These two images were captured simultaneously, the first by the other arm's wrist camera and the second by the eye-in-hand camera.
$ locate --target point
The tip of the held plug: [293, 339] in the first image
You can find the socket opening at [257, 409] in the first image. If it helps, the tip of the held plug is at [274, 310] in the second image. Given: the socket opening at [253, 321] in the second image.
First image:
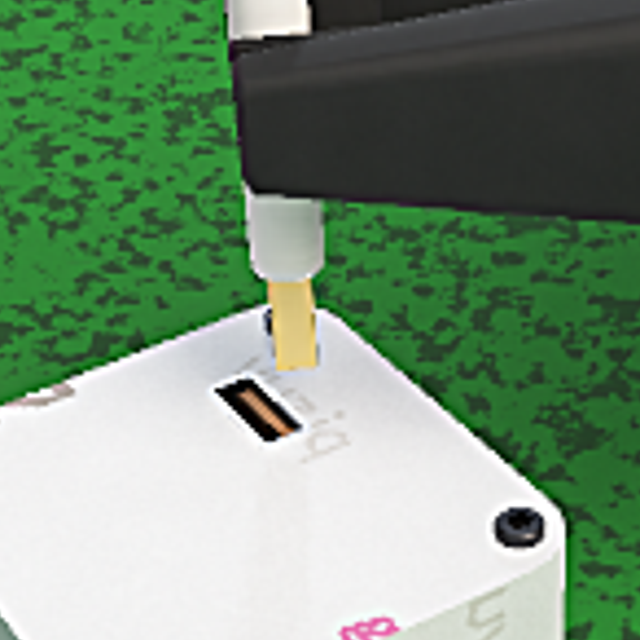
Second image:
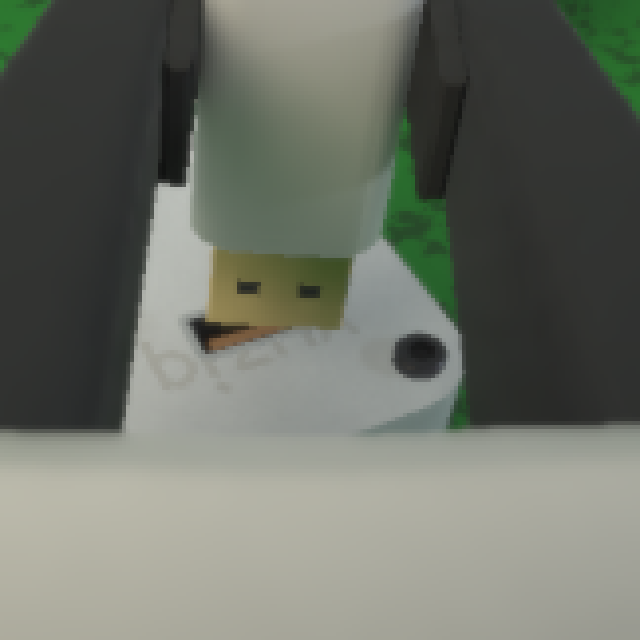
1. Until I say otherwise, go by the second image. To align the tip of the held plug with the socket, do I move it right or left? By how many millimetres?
Left, 1.8 mm

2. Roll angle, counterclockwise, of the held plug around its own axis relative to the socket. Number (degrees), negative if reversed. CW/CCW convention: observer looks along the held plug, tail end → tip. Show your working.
Across its tip, its midline runs from [208, 305] to [340, 313]
Matched to the socket, that would run from [213, 327] to [332, 292]
So it's rolled about 27° clockwise
Final answer: -27

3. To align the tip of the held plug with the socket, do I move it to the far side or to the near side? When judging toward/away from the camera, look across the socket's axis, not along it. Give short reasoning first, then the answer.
The second image: tip at [274, 310], socket at [253, 321]
The first image: tip at [293, 339], socket at [257, 409]
Let g be the gap along the axis, d the offset away from the second image's camera, and s the offset to the right in the second image
s ≈ 1.8 mm
In the second image it looks 1.3 mm out along the axis: 0.63 g + 0.78 d - 0.01 s = 1.3
In the first image it looks 4.6 mm across the axis (right is positive): -1.0 d + 0.06 s = 4.6
Solving: g = 7.7 mm, d = -4.5 mm
Final answer: Far side

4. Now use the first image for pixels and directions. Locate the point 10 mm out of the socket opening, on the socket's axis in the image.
[250, 333]

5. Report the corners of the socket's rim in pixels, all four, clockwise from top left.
[212, 390], [248, 376], [304, 428], [267, 444]

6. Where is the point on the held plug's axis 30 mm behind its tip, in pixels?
[272, 85]

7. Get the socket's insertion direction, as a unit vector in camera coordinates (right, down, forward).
[0.07, 0.74, 0.67]

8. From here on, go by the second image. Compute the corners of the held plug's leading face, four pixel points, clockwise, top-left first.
[209, 288], [339, 296], [340, 331], [206, 323]

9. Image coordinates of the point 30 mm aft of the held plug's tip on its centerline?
[304, 72]

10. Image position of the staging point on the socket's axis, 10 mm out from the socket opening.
[260, 258]

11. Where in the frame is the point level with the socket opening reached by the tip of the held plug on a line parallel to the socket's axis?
[268, 357]

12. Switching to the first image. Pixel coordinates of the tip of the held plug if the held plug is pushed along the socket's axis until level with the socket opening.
[298, 397]
